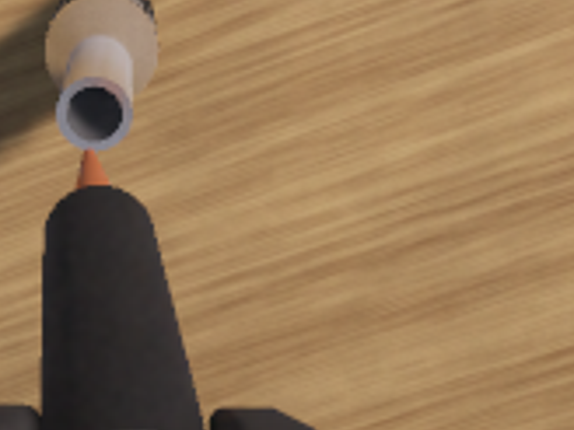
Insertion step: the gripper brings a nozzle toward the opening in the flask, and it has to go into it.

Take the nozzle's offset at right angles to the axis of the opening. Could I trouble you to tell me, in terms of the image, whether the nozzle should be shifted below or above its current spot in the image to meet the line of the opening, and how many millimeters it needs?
Above, 5 mm
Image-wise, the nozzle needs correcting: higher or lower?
Higher
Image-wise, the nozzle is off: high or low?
Low
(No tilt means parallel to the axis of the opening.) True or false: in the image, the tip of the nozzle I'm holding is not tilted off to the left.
False
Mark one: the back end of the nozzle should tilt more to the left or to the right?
left
